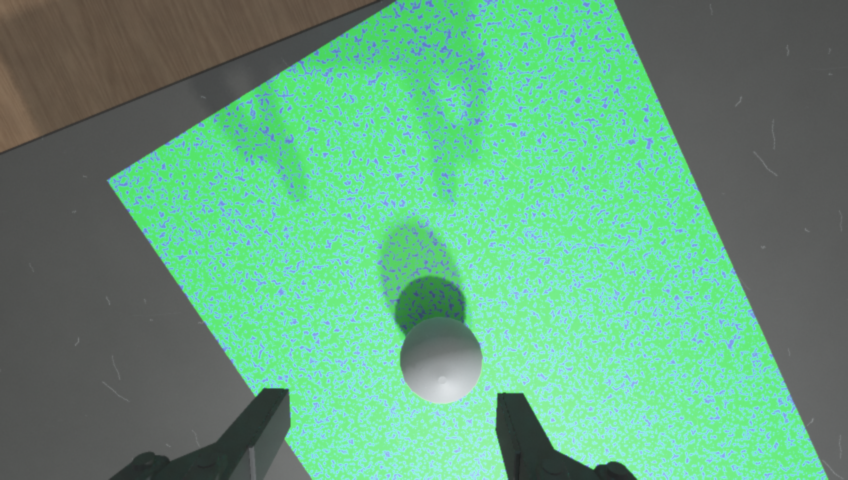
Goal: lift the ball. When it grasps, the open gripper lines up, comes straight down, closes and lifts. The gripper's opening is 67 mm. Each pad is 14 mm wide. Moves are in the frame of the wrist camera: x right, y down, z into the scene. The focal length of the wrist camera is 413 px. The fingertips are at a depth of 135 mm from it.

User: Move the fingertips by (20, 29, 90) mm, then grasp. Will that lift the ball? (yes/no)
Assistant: no

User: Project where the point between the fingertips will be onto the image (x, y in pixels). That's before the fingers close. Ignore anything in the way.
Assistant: (441, 395)
